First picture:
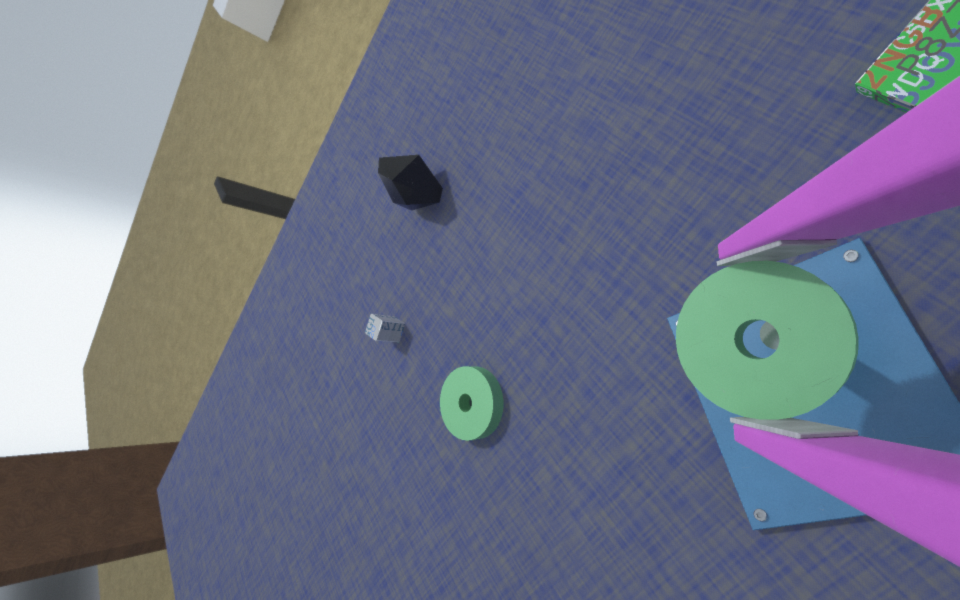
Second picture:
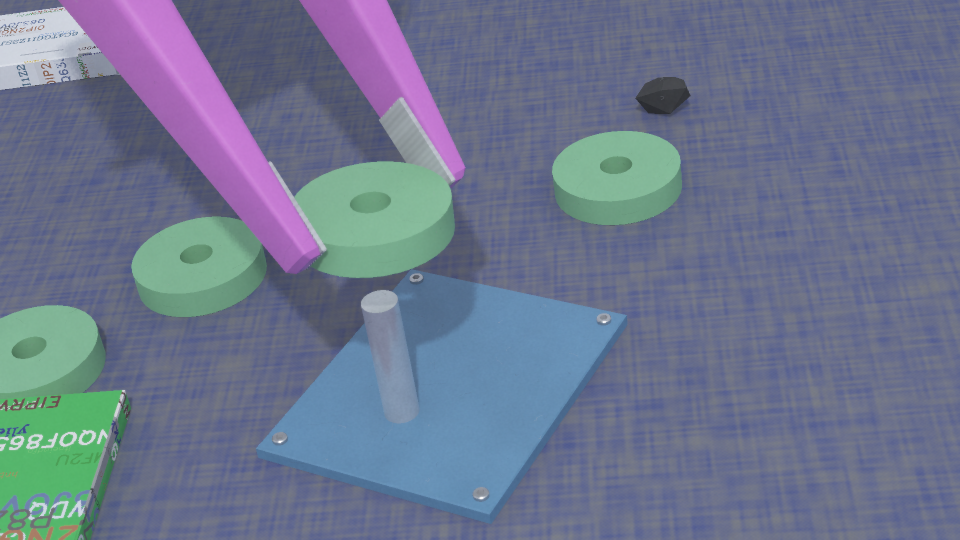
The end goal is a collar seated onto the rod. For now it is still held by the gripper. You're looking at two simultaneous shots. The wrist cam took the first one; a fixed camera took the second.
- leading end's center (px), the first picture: [763, 339]
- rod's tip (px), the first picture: [777, 333]
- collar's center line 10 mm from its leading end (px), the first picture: [756, 339]
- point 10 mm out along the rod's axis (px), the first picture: [771, 331]
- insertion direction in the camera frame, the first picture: [0.66, 0.12, 0.74]
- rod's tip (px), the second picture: [379, 301]
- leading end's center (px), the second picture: [374, 233]
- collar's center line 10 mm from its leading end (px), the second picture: [370, 203]
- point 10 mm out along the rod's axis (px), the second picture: [373, 273]
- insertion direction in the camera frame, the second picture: [0.13, 0.80, 0.58]
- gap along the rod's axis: 22.4 mm
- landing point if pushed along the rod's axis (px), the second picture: [387, 296]
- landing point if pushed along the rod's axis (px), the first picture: [778, 343]
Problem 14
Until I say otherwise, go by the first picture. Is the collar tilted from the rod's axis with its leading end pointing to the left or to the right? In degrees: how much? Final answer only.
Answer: 0°
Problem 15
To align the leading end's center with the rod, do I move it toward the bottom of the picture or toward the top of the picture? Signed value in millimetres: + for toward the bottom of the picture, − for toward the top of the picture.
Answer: -3.2
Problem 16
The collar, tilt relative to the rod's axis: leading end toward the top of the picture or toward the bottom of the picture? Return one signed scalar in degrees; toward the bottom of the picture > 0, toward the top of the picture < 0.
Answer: -4
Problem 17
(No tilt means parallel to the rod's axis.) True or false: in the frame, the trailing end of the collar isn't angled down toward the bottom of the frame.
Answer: False
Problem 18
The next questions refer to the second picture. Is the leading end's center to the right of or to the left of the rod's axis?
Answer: right
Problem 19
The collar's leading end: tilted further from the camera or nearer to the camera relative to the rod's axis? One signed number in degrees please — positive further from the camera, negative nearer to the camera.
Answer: -2
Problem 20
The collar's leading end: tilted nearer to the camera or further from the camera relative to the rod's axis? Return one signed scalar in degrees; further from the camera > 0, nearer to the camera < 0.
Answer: -2
